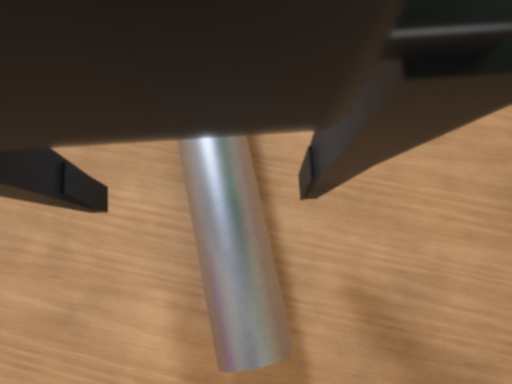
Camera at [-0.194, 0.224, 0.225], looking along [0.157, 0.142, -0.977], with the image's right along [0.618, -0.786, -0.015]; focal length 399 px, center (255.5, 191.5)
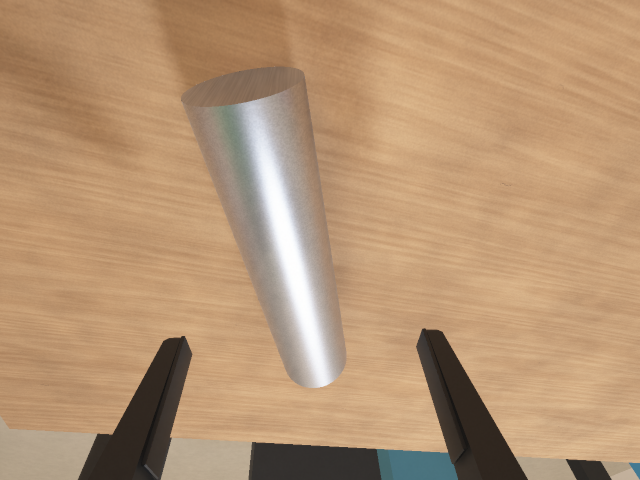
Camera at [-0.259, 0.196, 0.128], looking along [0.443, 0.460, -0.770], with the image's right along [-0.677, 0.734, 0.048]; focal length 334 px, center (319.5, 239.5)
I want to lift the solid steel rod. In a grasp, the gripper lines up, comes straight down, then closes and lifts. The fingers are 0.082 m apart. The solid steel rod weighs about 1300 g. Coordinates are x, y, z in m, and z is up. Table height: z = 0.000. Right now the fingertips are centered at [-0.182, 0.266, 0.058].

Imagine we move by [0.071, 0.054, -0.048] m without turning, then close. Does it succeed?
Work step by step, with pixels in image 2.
Open fingertips: [229, 358] and [359, 353]
Their height above the table: 0.010 m
Way in: clear.
Between the pads: nothing. They close 0.004 m to the side of it.
Answer: No.

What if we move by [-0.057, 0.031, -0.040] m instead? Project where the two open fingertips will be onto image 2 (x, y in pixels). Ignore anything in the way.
[352, 225] and [545, 222]

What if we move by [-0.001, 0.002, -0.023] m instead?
[208, 295] and [407, 290]

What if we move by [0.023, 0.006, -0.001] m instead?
[175, 374] and [382, 366]

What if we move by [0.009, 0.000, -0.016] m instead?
[188, 319] and [390, 313]
